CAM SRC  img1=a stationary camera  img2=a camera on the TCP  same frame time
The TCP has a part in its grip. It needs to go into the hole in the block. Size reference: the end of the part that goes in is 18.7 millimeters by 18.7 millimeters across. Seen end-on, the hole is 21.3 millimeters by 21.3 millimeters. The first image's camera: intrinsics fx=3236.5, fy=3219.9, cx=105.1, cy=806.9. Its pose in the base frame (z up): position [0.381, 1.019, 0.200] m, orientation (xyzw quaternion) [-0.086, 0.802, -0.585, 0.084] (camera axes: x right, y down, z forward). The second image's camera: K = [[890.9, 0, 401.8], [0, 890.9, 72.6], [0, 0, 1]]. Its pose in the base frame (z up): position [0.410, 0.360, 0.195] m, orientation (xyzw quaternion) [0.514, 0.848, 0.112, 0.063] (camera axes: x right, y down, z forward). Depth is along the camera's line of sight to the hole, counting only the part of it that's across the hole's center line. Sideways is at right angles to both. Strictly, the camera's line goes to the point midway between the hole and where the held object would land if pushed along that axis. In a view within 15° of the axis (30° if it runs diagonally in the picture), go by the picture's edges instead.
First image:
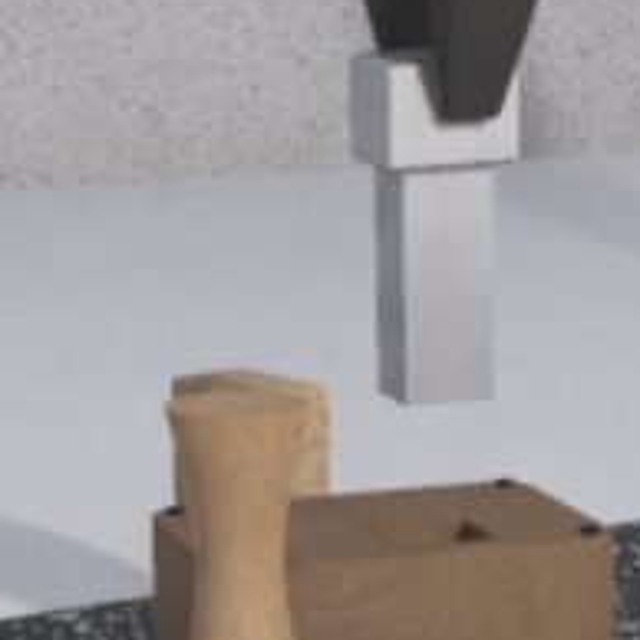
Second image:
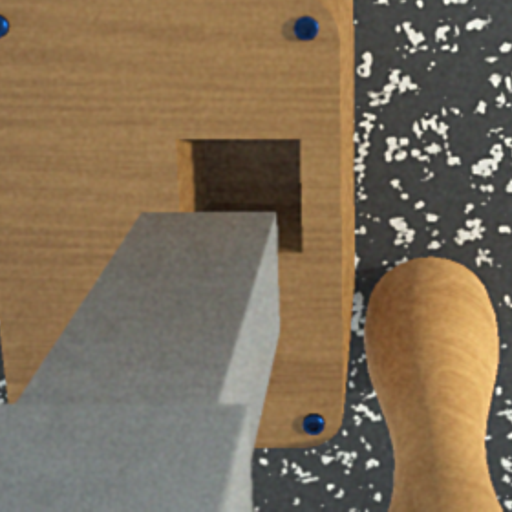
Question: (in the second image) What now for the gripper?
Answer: It's lined up and straight, so guide it straight in.
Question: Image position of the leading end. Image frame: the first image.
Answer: (435, 395)
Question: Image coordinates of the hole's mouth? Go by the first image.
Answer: (431, 532)
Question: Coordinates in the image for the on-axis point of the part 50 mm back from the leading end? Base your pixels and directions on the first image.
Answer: (433, 149)
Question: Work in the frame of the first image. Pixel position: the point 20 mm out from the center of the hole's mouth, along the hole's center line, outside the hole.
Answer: (431, 438)
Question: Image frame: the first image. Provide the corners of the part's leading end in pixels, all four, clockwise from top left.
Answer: (377, 391), (463, 384), (494, 399), (406, 407)
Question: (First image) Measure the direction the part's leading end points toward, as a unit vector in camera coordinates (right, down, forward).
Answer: [0.04, 0.95, 0.30]
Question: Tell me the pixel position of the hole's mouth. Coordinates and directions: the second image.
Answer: (240, 197)
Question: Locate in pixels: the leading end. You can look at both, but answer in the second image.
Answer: (212, 272)
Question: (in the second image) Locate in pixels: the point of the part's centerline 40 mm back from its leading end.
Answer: (133, 465)
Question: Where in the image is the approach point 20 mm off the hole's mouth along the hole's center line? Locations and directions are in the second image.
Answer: (218, 248)
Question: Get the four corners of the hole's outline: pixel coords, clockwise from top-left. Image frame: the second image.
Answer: (175, 138), (300, 139), (302, 253), (182, 252)
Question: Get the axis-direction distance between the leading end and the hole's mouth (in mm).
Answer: 28.9 mm
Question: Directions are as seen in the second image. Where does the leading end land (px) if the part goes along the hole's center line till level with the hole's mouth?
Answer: (245, 194)
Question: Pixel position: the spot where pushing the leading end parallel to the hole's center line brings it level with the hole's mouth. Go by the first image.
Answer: (435, 533)
